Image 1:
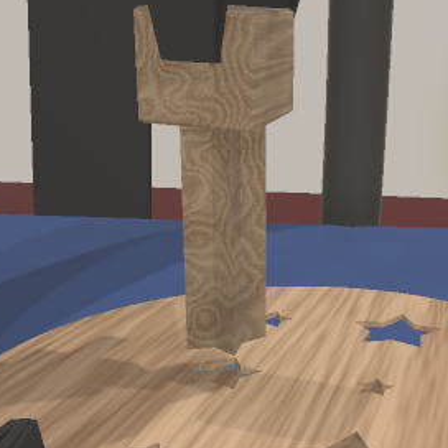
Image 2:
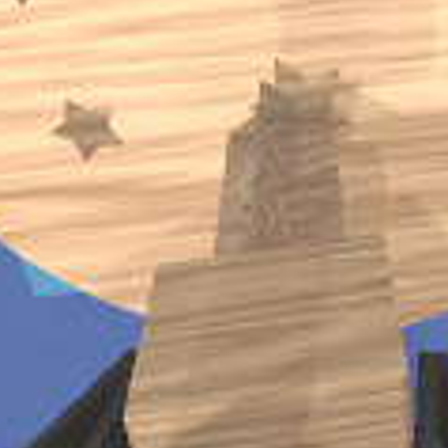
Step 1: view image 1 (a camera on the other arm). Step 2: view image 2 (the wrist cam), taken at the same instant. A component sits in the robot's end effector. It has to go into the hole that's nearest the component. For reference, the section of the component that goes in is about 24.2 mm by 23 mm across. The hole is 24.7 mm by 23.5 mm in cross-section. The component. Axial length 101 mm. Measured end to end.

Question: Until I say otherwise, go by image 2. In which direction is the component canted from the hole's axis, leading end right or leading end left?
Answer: Left
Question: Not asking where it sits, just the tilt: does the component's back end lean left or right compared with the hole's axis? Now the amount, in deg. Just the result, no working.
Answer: 6 deg right
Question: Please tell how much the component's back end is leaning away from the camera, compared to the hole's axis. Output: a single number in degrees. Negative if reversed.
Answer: -3
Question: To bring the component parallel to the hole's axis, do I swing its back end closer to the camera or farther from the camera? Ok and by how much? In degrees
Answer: 3 deg farther
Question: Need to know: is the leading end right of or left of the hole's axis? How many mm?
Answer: 2.4 mm left
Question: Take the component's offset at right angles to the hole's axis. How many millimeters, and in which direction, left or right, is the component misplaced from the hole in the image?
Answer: 2.4 mm, left
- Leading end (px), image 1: [224, 337]
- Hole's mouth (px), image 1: [221, 372]
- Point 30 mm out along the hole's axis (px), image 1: [222, 280]
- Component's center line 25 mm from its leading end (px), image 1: [223, 262]
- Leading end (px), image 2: [286, 125]
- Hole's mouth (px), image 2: [302, 102]
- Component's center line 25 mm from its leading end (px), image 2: [286, 182]
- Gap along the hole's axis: 10.7 mm
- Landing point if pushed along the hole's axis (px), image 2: [291, 104]
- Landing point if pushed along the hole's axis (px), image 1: [224, 369]
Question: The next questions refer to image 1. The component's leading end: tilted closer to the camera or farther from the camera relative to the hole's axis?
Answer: Farther
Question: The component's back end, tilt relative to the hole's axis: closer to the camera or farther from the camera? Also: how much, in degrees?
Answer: 6 deg closer
